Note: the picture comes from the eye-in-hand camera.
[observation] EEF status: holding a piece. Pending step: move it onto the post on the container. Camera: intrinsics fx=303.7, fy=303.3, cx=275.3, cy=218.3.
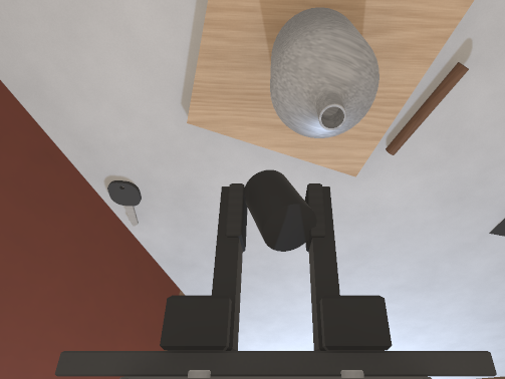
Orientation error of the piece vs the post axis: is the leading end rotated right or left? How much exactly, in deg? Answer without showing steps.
left, 20°
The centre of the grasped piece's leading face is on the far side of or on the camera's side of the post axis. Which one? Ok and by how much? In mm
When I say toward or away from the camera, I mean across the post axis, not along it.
far side, 5.3 mm
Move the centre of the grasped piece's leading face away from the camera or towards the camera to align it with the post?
towards
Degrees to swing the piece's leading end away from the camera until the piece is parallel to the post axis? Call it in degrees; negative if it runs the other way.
-6
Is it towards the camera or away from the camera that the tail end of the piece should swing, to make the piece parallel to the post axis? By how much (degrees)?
away, 6°
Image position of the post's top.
[332, 117]
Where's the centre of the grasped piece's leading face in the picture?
[266, 191]
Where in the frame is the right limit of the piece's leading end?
[288, 184]
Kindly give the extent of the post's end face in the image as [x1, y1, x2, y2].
[318, 104, 346, 130]
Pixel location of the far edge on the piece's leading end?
[271, 210]
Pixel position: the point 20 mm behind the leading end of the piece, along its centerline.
[285, 221]
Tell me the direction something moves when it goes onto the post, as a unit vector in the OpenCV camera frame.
[0.00, -0.69, 0.72]
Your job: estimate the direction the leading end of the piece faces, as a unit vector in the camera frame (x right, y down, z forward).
[-0.32, -0.54, 0.78]
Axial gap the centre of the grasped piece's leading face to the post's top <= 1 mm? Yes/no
no
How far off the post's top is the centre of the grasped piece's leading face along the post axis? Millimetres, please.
38.4 mm
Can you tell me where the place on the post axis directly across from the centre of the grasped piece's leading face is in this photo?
[348, 168]
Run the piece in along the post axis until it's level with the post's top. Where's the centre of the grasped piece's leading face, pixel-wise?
[268, 138]
